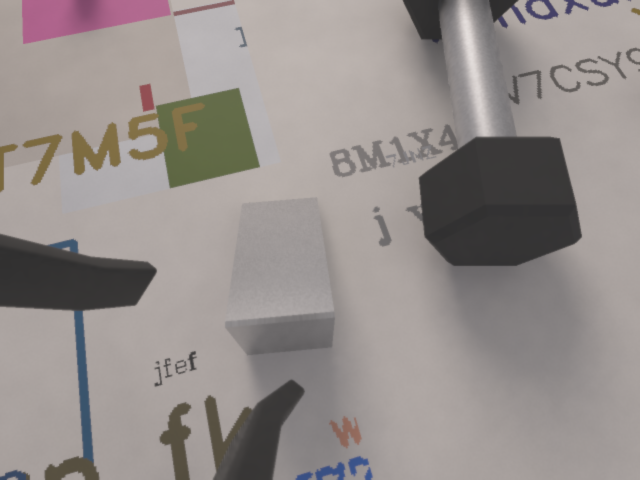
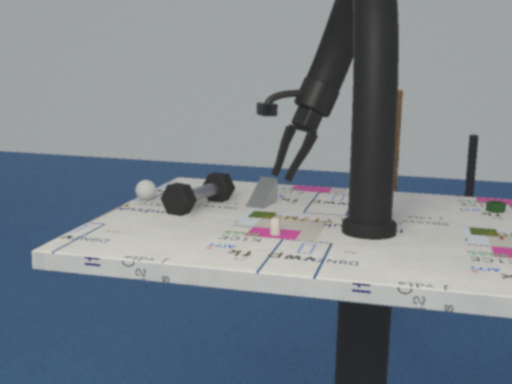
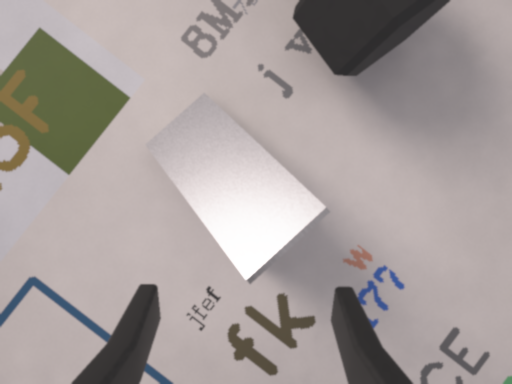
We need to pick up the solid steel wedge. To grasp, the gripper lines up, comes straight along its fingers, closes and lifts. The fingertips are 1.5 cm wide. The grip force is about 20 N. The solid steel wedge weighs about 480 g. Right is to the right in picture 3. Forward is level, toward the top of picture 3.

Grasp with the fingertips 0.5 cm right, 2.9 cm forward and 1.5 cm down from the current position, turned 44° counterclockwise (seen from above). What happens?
It's held firmly, and lifts cleanly.
